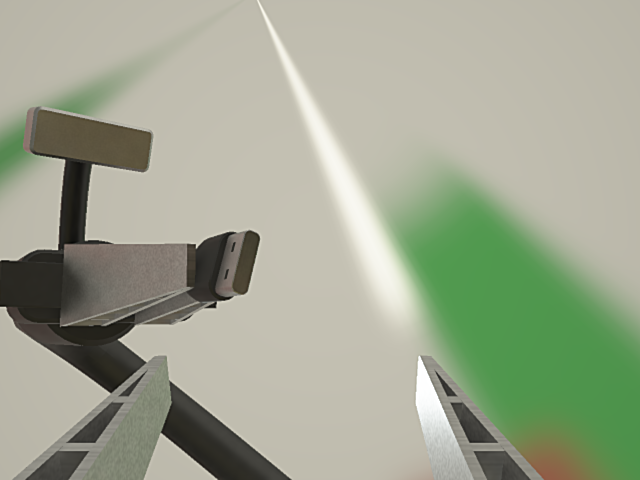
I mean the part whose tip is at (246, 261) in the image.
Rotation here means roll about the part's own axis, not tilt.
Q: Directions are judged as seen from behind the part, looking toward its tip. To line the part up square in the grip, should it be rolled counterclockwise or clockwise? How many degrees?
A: clockwise, 15.0°

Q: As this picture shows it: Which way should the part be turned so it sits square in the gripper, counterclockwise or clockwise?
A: counterclockwise

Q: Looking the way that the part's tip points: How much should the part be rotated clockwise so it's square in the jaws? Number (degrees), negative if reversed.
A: 15.0
